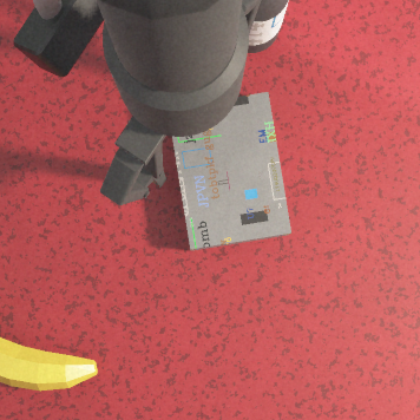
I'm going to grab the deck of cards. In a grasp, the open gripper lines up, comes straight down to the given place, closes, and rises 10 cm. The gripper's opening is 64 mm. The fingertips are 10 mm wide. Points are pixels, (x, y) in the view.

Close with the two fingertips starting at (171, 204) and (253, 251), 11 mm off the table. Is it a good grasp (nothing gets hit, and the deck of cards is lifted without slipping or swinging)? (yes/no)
no
